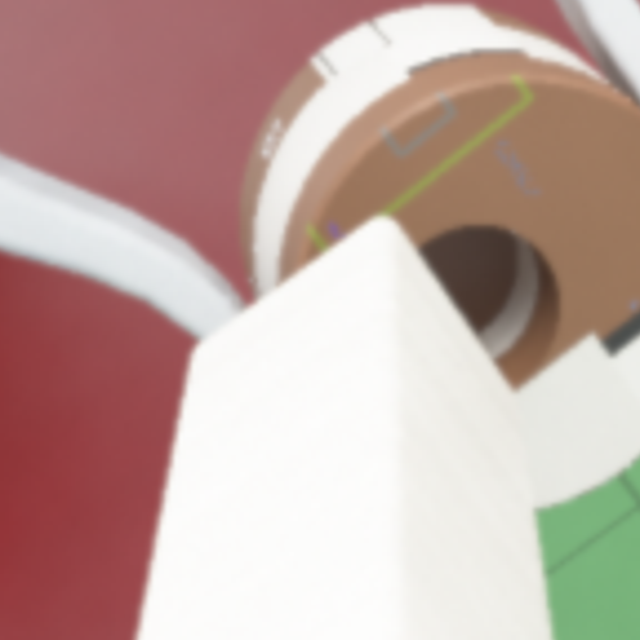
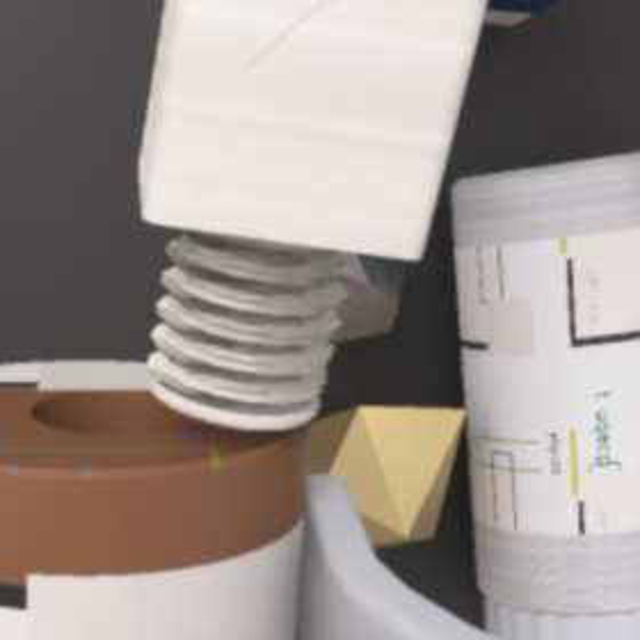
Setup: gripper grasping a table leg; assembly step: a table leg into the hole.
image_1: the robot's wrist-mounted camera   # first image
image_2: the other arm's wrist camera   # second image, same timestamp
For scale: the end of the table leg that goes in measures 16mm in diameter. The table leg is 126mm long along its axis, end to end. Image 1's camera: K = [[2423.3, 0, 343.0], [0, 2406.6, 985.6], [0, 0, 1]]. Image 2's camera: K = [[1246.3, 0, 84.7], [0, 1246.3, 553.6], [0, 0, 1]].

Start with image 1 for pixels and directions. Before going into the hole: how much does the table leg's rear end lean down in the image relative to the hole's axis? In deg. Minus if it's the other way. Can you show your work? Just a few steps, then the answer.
Tip at [357, 332]
50 mm back along its center line: [354, 509]
If it were straight, that would be at [477, 526]
The difference has a component of 20.6 px up in the image
At about 12.28 px/mm, that's 20.6 / 12.28 = 1.7 mm
Its rear end leans asin(1.7 / 50) = 2° that way, so its tip points down in the image
So: -2
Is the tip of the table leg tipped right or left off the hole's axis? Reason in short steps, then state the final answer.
Tip at [357, 332]
50 mm back along its center line: [354, 509]
If it were straight, that would be at [477, 526]
The difference has a component of 121.5 px left
At about 12.78 px/mm, that's 121.5 / 12.78 = 9.5 mm
Its rear end leans asin(9.5 / 50) = 11° that way, so its tip points right
So: Right
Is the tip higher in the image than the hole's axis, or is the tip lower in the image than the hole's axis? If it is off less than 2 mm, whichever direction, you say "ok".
ok
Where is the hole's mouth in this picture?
[472, 315]
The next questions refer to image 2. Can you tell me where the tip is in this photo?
[231, 396]
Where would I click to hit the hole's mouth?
[120, 411]
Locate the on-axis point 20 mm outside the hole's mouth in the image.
[123, 193]
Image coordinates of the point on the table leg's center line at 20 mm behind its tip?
[277, 168]
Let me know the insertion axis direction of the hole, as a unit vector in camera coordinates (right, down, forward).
[0.00, 0.93, 0.35]
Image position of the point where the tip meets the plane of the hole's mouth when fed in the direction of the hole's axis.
[229, 430]
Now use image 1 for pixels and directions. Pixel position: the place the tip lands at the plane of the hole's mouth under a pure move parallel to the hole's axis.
[352, 323]
